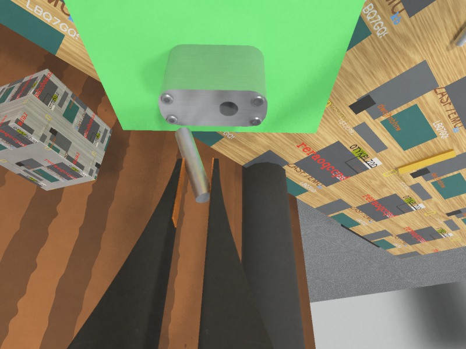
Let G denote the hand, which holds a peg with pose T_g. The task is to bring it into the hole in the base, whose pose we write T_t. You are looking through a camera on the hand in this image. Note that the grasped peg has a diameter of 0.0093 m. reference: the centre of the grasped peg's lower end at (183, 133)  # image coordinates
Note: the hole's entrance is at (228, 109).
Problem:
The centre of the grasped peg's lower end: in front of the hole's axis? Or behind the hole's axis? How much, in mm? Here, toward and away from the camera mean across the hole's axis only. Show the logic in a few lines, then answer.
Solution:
Tip at (183, 133), hole at (228, 109)
Gap along the axis ≈ 1.7 mm
Pushed straight in, it lands at (183, 130)
Its miss has a component of 26.9 px away from the viewer
Scale that way ≈ 1.29 px/mm
Offset = 26.9 / 1.29 = 20.9 mm
=> 20.9 mm behind
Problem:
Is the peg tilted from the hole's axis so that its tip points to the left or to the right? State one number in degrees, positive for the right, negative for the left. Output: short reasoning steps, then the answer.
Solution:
Tip at (183, 133)
30 mm back along its center line: (196, 174)
If it were straight, that would be at (176, 176)
The difference has a component of 20.2 px to the right
At about 1.97 px/mm, that's 20.2 / 1.97 = 10.3 mm
Its tail end leans asin(10.3 / 30) = 20° that way, so its tip points to the left
=> -20
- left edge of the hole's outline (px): (218, 107)
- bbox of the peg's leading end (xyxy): [174, 127, 190, 138]
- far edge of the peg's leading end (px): (183, 138)
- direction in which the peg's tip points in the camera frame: [-0.34, -0.79, 0.51]
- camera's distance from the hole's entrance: 15.2 cm
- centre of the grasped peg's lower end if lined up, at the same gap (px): (228, 111)
